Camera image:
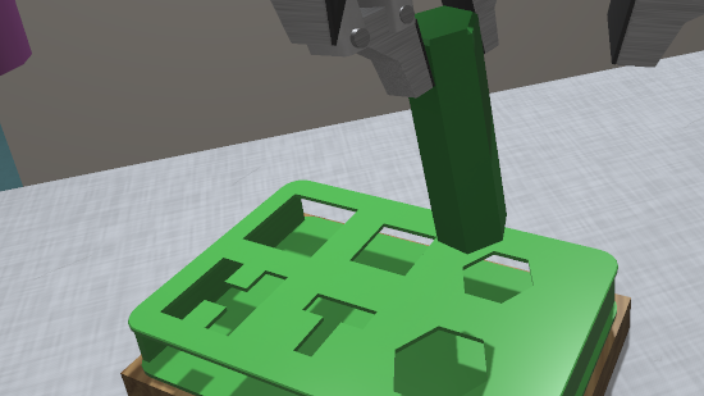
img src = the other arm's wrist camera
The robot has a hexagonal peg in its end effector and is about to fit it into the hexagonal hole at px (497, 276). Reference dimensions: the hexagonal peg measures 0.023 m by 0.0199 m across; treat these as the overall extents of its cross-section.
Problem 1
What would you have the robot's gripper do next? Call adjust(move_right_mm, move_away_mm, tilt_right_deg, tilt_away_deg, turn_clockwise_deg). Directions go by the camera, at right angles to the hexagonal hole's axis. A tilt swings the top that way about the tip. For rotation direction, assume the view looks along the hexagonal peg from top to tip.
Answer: adjust(6.7, 14.0, 4, 4, -13)
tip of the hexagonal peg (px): (473, 230)
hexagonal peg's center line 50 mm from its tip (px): (449, 91)
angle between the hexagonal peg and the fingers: 10 degrees
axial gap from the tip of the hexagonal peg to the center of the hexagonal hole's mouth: 30 mm
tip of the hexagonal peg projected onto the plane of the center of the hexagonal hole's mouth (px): (479, 306)
